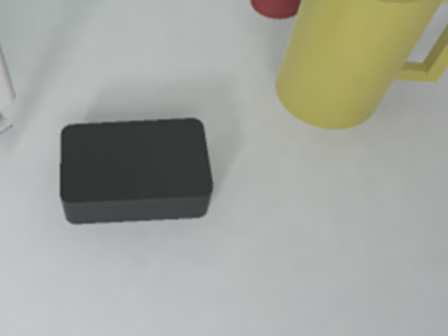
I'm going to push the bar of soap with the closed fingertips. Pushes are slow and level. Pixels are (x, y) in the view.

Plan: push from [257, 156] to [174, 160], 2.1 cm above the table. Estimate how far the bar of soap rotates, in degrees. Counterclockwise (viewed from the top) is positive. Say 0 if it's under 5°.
0

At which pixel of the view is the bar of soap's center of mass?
[134, 170]

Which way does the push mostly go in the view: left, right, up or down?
left
